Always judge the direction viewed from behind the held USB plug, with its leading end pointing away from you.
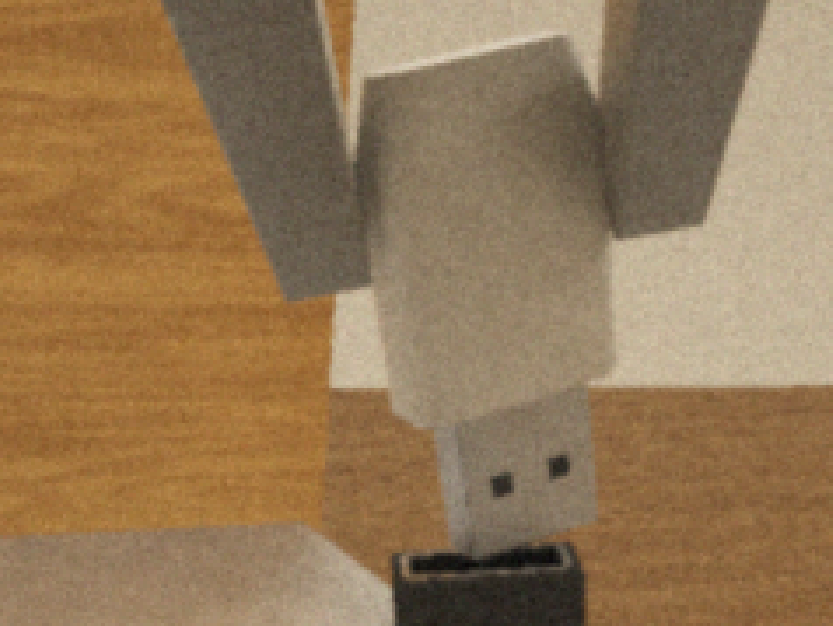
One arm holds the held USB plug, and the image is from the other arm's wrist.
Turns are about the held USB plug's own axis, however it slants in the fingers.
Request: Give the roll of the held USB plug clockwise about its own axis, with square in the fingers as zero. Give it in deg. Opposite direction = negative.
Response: -23
